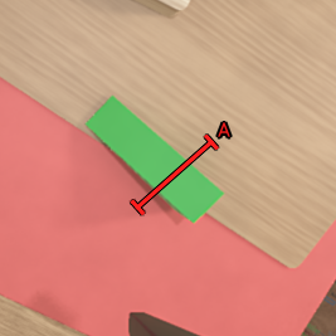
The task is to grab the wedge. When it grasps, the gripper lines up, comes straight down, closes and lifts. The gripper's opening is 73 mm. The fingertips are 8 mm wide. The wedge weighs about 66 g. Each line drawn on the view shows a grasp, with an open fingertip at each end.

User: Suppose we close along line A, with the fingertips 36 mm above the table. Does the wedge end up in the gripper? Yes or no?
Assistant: No
